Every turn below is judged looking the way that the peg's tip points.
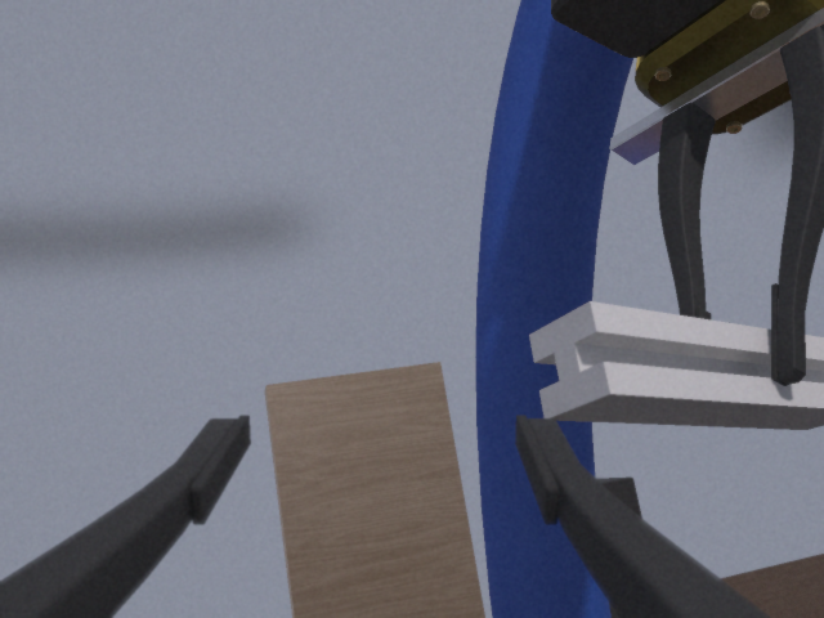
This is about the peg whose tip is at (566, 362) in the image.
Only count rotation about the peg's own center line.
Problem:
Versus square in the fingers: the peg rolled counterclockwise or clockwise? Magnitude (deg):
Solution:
7° clockwise

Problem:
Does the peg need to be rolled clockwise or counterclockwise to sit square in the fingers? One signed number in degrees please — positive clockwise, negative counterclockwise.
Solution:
-7
